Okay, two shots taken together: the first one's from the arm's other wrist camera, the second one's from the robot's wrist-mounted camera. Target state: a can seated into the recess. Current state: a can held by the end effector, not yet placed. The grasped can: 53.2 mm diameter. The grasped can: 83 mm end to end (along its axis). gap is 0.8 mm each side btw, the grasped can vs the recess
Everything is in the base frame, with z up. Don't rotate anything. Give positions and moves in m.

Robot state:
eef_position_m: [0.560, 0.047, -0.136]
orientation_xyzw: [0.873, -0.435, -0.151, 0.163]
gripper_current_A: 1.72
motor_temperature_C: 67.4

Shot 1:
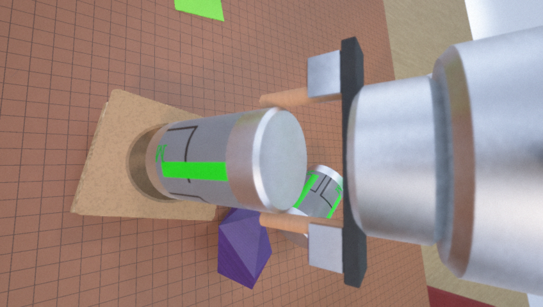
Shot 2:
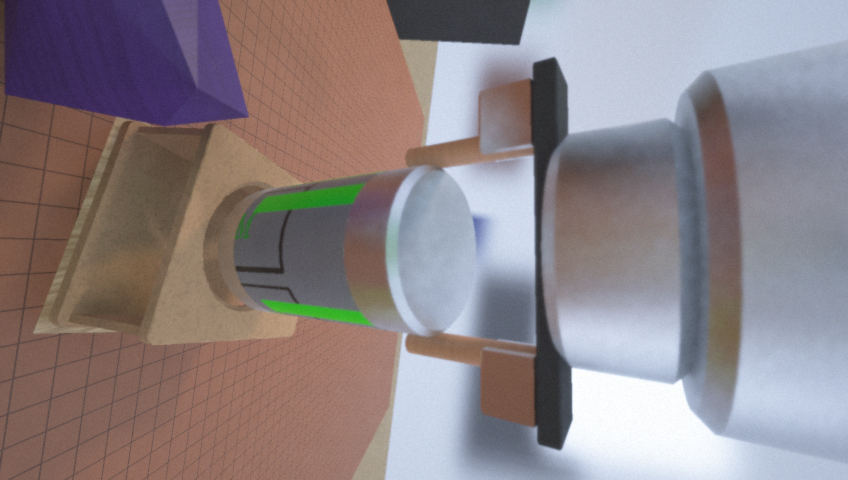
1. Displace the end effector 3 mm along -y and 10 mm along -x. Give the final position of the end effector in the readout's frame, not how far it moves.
[0.550, 0.044, -0.136]
